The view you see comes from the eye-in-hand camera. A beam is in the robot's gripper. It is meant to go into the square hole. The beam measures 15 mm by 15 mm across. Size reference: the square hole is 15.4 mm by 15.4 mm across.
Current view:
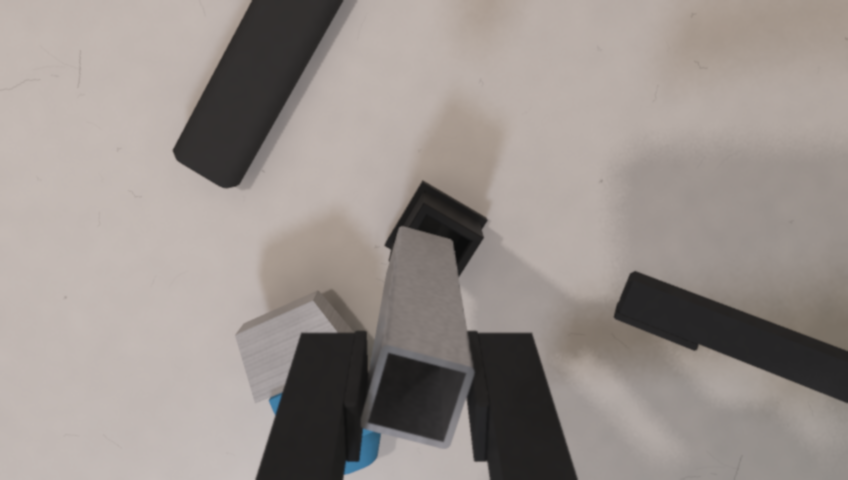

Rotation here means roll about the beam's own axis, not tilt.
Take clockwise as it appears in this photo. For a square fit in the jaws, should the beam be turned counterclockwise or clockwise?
counterclockwise
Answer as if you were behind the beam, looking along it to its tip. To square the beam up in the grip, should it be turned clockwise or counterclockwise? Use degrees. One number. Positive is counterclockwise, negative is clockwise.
16
